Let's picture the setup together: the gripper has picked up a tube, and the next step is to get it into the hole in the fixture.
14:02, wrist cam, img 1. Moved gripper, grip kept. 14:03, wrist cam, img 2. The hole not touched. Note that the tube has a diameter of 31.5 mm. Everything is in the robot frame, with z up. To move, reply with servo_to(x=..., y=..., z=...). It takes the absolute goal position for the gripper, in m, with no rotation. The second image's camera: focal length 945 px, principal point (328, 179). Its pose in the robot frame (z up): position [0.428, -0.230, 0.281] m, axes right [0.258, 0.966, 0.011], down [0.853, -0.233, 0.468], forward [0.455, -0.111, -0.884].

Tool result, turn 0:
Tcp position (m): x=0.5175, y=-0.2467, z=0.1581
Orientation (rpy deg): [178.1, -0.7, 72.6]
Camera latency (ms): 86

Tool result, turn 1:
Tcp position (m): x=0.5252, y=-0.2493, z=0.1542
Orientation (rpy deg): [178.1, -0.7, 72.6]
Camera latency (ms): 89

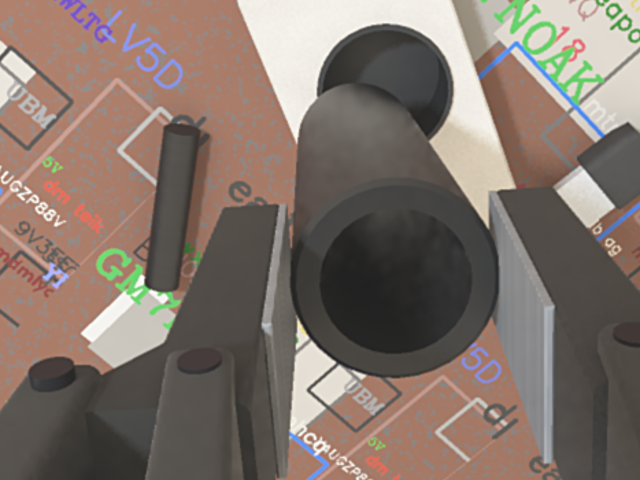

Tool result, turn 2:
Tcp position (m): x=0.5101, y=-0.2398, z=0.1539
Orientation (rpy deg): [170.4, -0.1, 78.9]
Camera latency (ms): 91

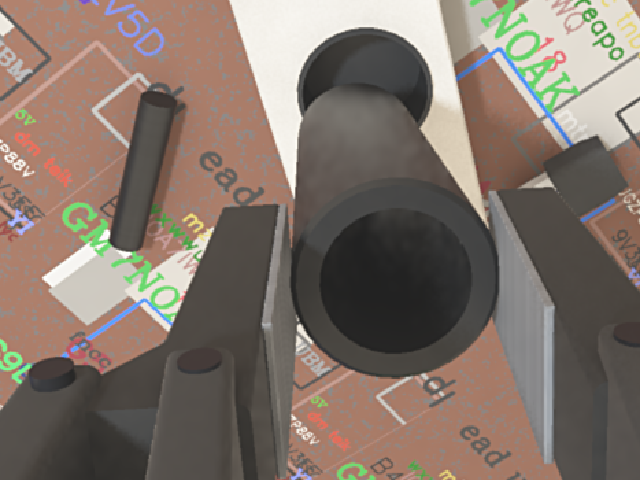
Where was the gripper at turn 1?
x=0.5252, y=-0.2493, z=0.1542
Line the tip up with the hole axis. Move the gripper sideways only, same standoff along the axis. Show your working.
Now at x=0.5101, y=-0.2398, z=0.1539
Move by x=-0.0014, y=0.0038, z=0.0000
x: 0.5101 - 0.0014 = 0.5087
y: -0.2398 + 0.0038 = -0.2360
z: 0.1539 + 0.0000 = 0.1539
Answer: servo_to(x=0.5087, y=-0.2360, z=0.1539)
